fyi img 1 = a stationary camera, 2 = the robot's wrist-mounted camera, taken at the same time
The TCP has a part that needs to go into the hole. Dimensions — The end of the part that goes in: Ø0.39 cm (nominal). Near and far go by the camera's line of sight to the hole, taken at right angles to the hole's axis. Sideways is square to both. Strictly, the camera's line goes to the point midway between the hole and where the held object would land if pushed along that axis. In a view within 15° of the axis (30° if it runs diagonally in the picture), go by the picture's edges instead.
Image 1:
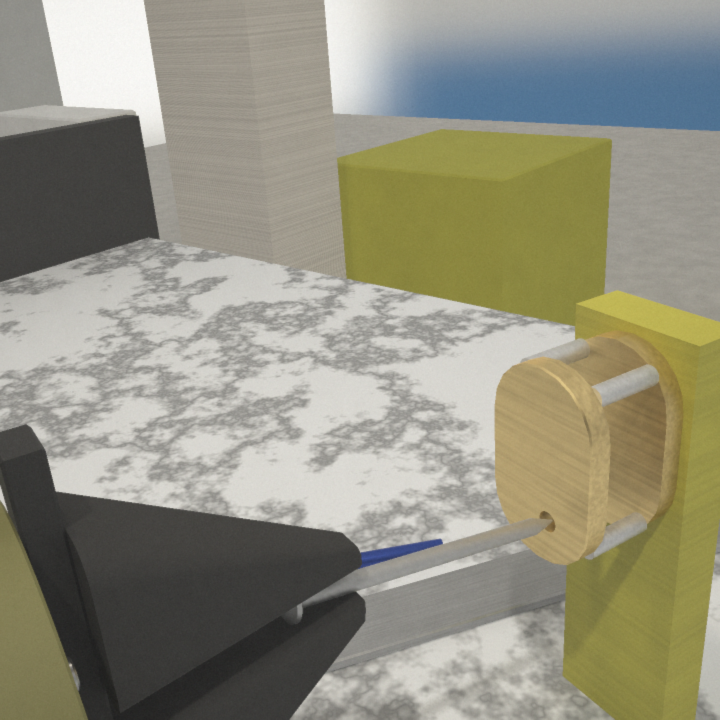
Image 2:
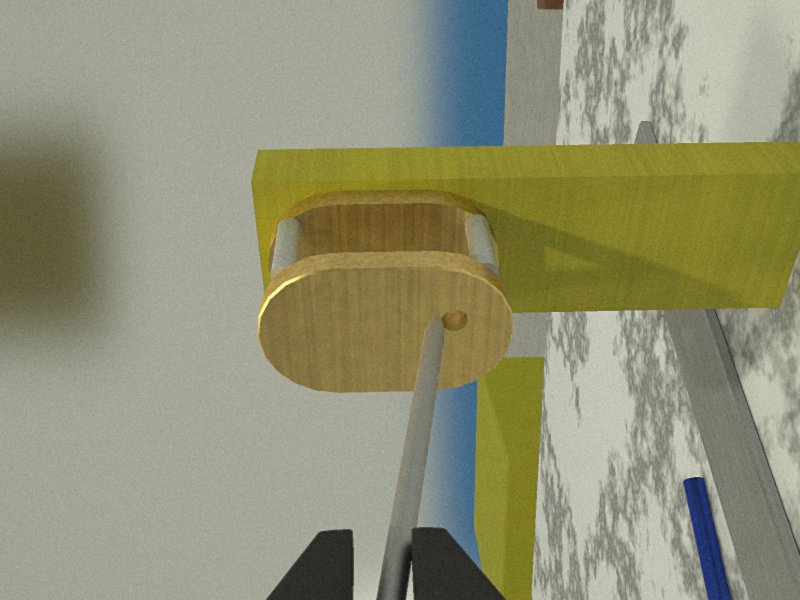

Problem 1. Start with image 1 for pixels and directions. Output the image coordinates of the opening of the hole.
(547, 521)

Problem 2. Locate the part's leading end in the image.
(551, 520)

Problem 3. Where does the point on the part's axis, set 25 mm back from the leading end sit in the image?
(466, 546)

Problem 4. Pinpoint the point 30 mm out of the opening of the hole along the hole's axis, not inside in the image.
(445, 571)

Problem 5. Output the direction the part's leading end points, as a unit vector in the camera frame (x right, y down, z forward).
[0.84, -0.12, 0.54]

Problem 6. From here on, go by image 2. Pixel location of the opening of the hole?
(454, 320)

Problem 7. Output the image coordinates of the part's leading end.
(438, 313)

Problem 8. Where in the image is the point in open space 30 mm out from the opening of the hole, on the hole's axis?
(470, 433)

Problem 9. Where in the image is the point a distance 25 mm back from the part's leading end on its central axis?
(423, 404)

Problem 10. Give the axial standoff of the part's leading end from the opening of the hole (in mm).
2.7

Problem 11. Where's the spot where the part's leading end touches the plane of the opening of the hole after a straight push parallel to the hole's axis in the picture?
(437, 304)

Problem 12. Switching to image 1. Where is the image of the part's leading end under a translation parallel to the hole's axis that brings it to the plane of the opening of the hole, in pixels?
(560, 516)

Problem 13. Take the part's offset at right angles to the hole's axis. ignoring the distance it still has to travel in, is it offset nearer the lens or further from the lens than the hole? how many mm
nearer the lens, 5.4 mm

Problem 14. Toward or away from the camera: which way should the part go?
Away from the camera

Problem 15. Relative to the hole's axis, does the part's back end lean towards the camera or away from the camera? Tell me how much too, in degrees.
7° towards

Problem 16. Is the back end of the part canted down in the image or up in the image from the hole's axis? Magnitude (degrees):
6° up

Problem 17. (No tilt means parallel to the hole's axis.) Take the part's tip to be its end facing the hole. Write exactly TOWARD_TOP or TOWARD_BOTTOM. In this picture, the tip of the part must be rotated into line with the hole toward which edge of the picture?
TOWARD_TOP

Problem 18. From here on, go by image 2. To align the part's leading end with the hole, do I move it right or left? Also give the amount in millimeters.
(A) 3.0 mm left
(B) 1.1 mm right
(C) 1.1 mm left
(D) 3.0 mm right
D

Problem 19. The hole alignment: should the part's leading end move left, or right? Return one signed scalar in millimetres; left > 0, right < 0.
-3.0

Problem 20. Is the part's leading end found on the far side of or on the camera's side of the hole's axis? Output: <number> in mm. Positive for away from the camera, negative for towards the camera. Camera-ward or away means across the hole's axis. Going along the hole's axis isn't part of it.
-4.5
